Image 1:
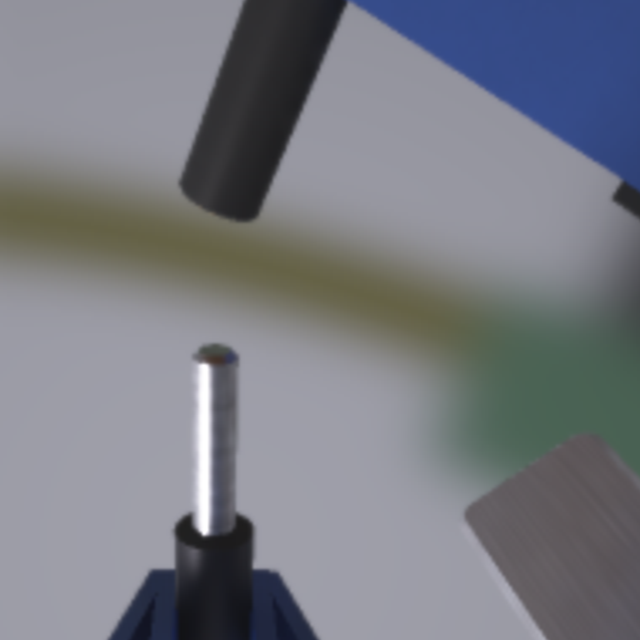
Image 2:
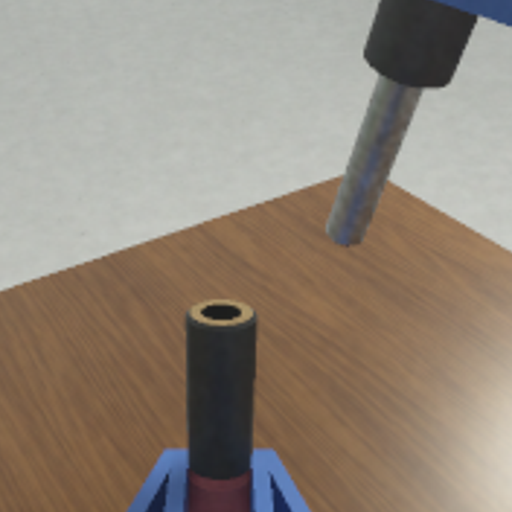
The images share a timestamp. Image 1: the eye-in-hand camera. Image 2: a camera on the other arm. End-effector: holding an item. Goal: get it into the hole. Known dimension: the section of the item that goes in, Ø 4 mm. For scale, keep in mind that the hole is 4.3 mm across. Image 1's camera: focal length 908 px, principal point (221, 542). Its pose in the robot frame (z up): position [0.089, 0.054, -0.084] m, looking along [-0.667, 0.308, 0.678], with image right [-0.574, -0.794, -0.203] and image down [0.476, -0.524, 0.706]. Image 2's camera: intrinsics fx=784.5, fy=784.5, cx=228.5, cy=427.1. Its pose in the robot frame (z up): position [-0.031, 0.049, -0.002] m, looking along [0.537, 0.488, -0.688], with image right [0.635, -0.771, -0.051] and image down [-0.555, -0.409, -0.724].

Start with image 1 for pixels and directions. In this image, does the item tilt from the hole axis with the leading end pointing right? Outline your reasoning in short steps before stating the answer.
Leading end at (215, 349)
30 mm back along its center line: (213, 628)
If it were straight, that would be at (108, 599)
The difference has a component of 106.9 px right
At about 9.64 px/mm, that's 106.9 / 9.64 = 11.1 mm
Its tail end leans asin(11.1 / 30) = 22° that way, so its leading end points left
Answer: No

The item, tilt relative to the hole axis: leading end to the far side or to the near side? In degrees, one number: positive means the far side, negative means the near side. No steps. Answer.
1

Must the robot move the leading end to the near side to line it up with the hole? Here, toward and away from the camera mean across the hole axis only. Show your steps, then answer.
Image 1: leading end at (215, 349), hole at (217, 203)
Image 2: leading end at (342, 237), hole at (221, 312)
Let g be the gap along the axis, d the offset away from image 1's camera, and s the offset to the right in image 1
s ≈ 4.6 mm
In image 1 it looks 10.9 mm out along the axis: 0.96 g - 0.26 d + 0.01 s = 10.9
In image 2 it looks 12.1 mm across the axis (right is positive): -0.91 d + 0.41 s = 12.1
Solving: g = 8.3 mm, d = -11.2 mm
Answer: No
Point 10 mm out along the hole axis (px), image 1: (178, 302)
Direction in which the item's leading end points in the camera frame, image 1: [0.01, -0.84, -0.54]
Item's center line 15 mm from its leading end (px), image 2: (395, 97)
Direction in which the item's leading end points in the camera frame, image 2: [-0.19, 0.61, 0.77]
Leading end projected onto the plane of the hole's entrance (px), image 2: (335, 312)
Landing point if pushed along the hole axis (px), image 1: (252, 262)
